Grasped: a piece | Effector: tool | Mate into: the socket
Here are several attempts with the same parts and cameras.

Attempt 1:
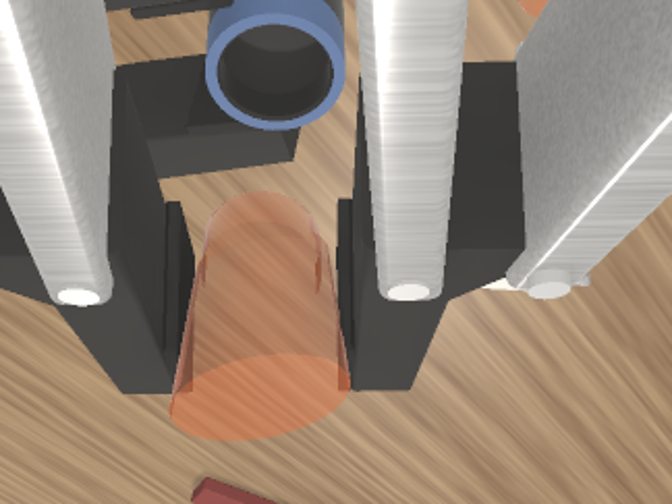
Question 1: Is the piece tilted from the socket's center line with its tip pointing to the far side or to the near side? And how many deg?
Far side, 16 deg
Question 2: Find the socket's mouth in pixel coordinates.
(275, 75)
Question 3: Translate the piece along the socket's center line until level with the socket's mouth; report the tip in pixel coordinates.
(266, 89)

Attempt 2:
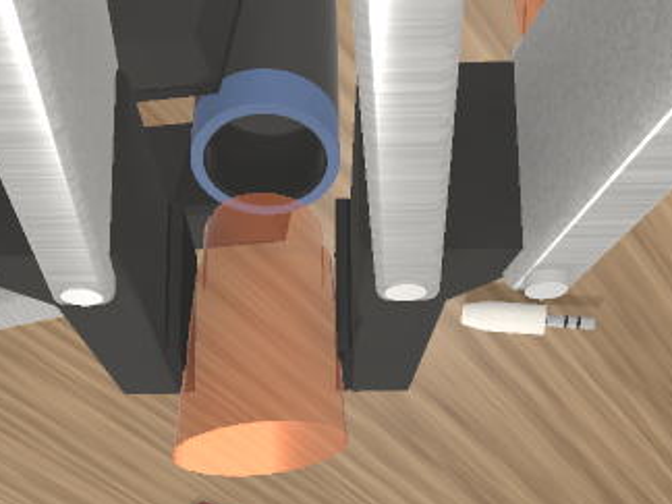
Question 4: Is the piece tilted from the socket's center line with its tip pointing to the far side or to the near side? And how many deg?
0 deg
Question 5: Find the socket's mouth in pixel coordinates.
(265, 162)
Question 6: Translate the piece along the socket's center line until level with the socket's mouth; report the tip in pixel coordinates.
(265, 162)
